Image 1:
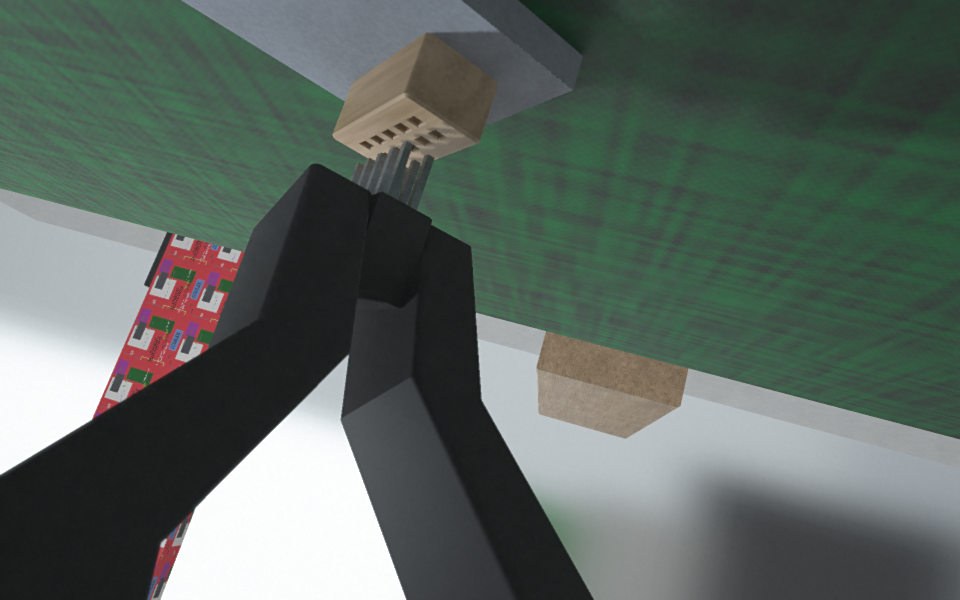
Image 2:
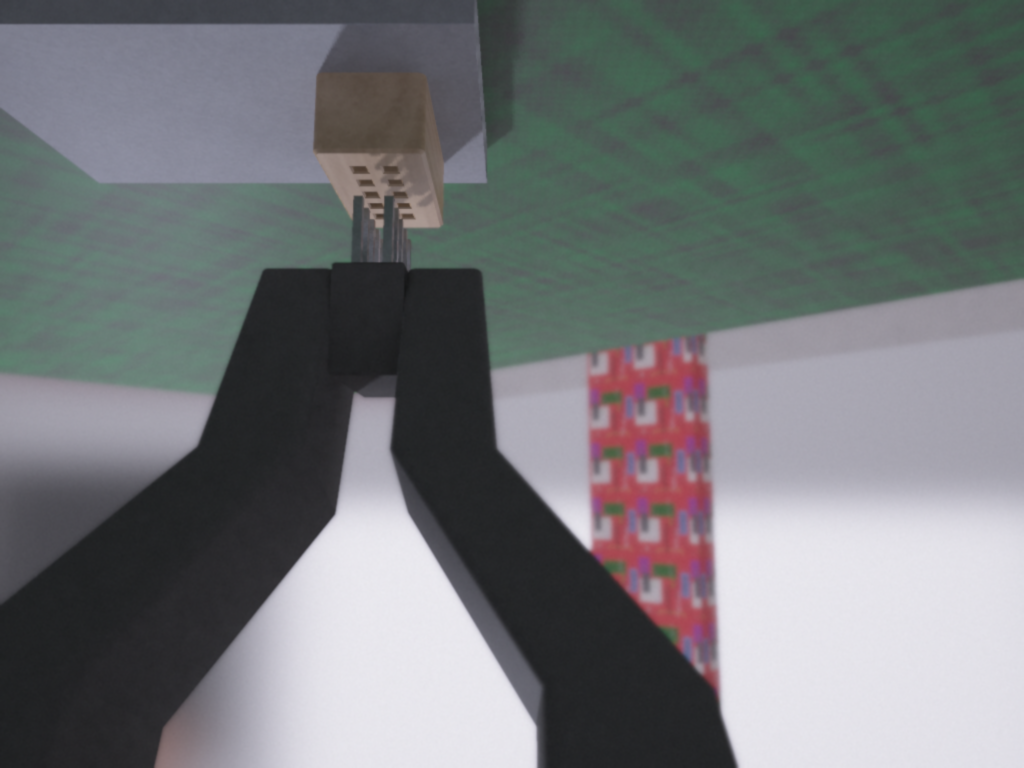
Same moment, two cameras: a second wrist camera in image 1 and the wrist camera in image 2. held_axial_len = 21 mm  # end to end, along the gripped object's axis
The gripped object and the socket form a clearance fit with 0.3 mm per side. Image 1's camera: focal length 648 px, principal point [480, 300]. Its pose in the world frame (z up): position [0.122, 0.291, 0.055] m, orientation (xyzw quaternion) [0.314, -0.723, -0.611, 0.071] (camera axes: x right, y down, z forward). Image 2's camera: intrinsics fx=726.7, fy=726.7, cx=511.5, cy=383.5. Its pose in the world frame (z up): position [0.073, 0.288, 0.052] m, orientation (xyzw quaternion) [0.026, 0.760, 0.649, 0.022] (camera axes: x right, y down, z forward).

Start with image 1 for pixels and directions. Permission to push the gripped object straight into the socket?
Yes. It's lined up and straight, so push it straight in.
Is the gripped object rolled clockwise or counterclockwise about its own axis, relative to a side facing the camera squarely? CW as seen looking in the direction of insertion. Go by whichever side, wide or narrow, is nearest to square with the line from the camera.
clockwise
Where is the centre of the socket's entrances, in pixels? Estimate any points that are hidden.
[400, 140]
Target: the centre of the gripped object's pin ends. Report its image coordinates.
[393, 161]
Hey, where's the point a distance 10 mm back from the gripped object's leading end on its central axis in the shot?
[370, 225]
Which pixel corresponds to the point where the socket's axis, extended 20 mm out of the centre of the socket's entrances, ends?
[354, 269]
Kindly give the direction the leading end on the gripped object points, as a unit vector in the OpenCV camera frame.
[0.28, -0.93, 0.24]
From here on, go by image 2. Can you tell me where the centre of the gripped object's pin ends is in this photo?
[384, 220]
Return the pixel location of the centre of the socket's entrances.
[385, 194]
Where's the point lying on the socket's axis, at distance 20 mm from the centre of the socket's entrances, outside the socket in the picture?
[380, 352]
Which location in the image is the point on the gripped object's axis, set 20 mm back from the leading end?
[380, 379]
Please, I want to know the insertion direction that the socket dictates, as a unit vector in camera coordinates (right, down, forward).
[0.00, -0.99, 0.16]
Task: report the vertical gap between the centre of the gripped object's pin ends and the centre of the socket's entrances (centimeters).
0.33 cm
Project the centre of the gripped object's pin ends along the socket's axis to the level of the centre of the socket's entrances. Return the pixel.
[385, 195]
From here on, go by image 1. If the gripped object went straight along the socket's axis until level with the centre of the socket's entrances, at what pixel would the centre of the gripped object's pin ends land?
[400, 140]
